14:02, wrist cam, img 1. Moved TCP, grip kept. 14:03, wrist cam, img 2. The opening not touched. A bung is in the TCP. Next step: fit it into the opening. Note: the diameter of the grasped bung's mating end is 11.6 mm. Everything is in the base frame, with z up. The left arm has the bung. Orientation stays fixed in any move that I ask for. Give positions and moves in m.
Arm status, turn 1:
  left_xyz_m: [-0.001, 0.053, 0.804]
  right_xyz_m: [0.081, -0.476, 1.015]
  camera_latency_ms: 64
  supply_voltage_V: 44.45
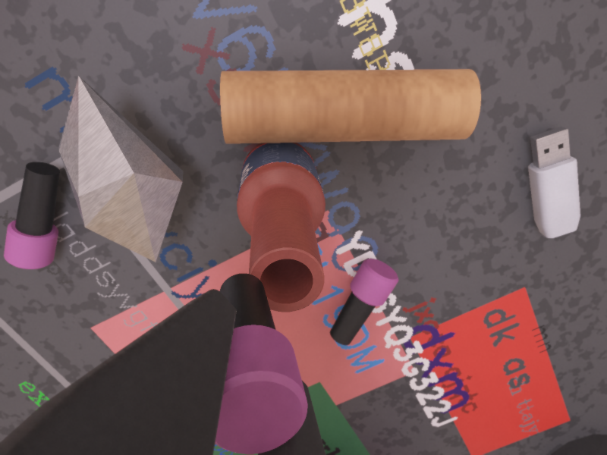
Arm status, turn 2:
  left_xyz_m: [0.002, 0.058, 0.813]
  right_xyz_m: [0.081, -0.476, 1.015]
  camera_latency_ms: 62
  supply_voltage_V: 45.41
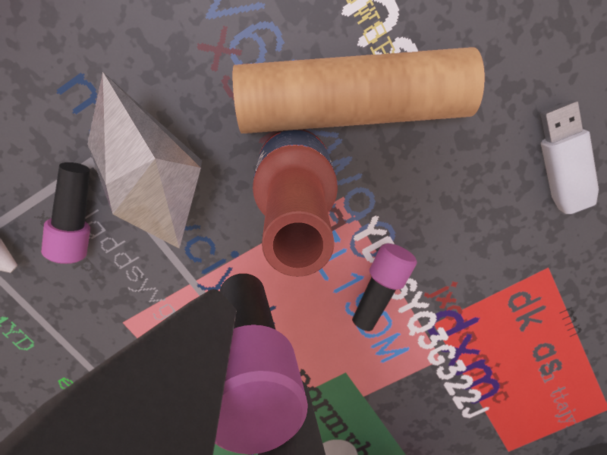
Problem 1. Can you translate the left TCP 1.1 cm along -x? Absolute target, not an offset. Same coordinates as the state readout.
[-0.009, 0.058, 0.813]
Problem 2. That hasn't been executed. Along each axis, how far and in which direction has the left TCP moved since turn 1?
[0.003, 0.005, 0.009]
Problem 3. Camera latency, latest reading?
62 ms
